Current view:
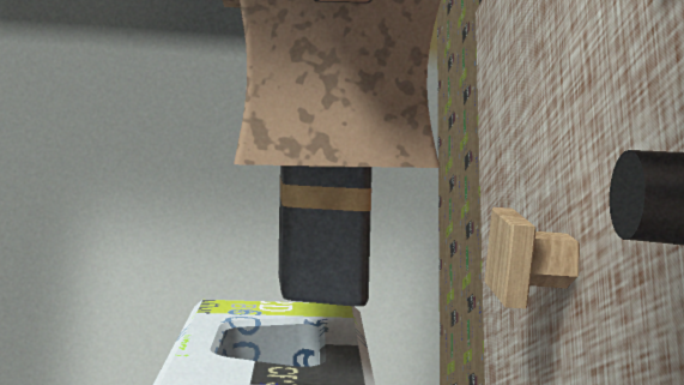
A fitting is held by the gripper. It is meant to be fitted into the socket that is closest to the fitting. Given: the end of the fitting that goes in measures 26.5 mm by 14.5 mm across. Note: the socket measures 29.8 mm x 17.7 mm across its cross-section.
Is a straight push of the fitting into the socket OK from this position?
No. Turn the fitting 3.8° clockwise, as seen from its rear end. Move the fitting 8.8 mm left. Then slide it straight in.
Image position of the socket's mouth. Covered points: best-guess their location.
(269, 338)
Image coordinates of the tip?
(320, 289)
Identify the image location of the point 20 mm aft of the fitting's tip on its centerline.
(322, 177)
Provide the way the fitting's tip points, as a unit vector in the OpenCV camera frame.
[-0.02, 1.00, 0.05]
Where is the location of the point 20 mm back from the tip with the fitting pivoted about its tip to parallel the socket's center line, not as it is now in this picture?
(322, 177)
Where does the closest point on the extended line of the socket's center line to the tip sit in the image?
(270, 288)
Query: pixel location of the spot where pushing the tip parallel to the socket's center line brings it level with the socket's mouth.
(318, 339)
